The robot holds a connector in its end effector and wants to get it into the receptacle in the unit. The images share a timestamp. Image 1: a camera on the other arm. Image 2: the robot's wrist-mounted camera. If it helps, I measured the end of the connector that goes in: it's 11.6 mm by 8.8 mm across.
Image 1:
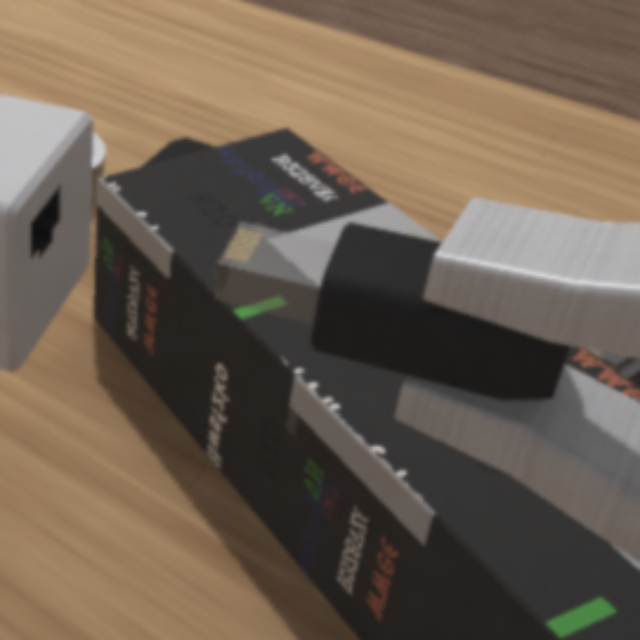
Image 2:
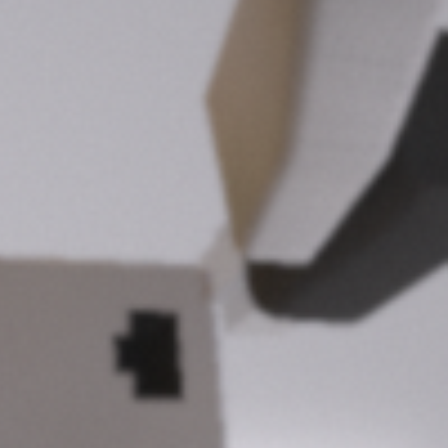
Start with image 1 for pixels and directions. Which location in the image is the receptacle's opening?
[46, 221]

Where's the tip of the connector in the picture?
[226, 259]

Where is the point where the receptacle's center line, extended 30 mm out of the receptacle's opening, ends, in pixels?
[230, 265]

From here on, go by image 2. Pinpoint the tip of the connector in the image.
[246, 285]

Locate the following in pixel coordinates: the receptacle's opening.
[155, 354]

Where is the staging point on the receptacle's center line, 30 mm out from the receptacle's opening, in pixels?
[241, 283]

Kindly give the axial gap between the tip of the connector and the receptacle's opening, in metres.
0.029 m

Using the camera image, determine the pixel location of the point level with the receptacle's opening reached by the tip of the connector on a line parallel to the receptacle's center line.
[162, 355]

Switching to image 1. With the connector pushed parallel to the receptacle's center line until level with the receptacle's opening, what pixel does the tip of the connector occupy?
[46, 216]

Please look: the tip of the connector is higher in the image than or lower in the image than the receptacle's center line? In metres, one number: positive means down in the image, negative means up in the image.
-0.001

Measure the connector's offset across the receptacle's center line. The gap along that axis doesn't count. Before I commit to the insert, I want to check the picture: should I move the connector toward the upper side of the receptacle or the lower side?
Move it toward the lower side in the picture.

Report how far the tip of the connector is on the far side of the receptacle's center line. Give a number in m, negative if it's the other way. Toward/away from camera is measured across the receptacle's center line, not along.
-0.001
